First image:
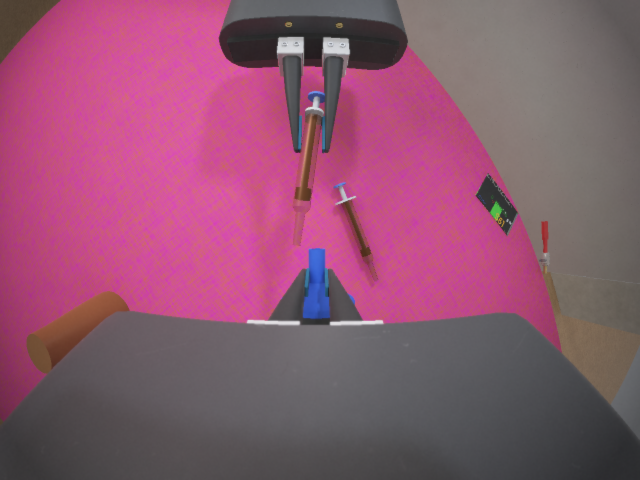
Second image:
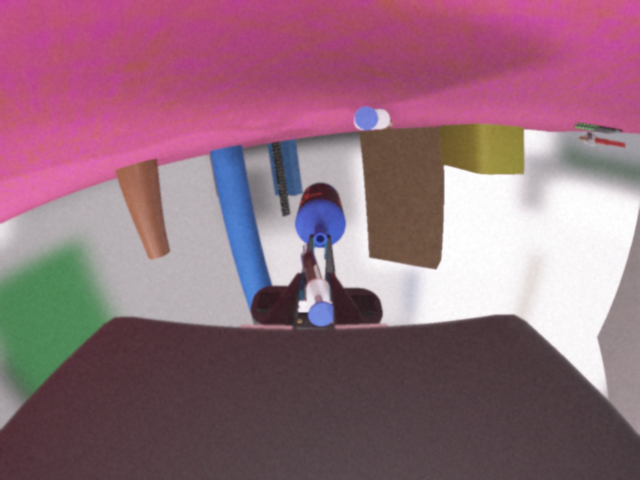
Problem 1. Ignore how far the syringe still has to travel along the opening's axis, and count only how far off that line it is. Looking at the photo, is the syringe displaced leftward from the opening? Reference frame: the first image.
Yes
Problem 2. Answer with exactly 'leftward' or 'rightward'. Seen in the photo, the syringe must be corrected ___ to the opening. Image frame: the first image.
rightward
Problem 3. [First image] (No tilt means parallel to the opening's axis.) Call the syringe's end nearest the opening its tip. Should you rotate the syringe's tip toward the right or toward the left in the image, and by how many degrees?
Toward the right, 8°
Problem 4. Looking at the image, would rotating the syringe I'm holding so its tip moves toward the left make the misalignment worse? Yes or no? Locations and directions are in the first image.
Yes
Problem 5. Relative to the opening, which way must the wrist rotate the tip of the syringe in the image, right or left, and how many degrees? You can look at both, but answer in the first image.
Right, 8 degrees
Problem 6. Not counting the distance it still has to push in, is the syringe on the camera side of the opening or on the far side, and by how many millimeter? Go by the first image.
On the camera side, 5 mm.
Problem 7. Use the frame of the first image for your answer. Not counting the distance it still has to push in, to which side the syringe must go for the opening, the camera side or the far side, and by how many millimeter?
To the far side, 5 mm.
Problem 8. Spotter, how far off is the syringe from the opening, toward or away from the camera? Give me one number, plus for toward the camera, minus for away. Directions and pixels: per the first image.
+5 mm
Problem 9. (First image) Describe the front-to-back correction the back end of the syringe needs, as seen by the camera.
Leaning toward the camera
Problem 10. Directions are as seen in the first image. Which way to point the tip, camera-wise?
Away from the camera.
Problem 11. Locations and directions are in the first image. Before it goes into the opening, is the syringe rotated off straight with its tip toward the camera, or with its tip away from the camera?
It's rotated with its tip toward the camera.
